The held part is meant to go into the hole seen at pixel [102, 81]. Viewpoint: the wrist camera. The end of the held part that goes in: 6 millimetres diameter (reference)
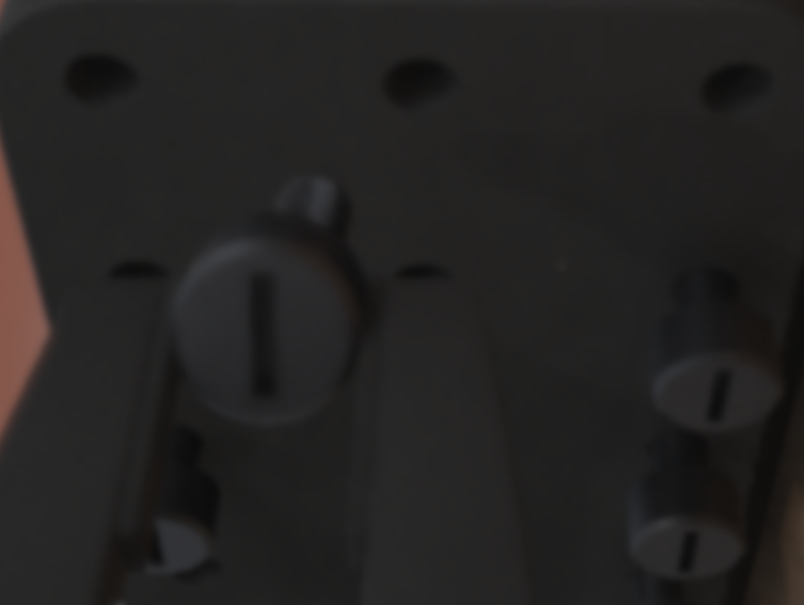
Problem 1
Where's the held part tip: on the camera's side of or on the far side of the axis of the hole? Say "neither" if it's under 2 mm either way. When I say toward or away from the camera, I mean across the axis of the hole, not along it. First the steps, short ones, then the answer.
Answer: Leading end at (314, 212), hole at (102, 81)
Gap along the axis ≈ 13.8 mm
Pushed straight in, it lands at (329, 80)
Its miss has a component of 39.6 px towards the camera
Scale that way ≈ 8.65 px/mm
Offset = 39.6 / 8.65 = 4.6 mm
=> camera's side
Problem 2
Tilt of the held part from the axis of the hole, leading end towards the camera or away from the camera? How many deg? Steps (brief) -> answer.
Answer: If it were straight, the held part would be seen about 50° from end-on
It's seen about 18° from end-on
Its back end leans 50 - 18 = 32° towards the camera, so its leading end points away from the camera
=> 32° away
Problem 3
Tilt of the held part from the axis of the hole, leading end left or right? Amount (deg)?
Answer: 8° right
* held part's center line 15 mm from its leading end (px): (286, 280)
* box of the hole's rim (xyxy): [63, 53, 141, 108]
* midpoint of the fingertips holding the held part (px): (278, 296)
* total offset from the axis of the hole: 18.4 mm
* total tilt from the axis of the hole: 33°
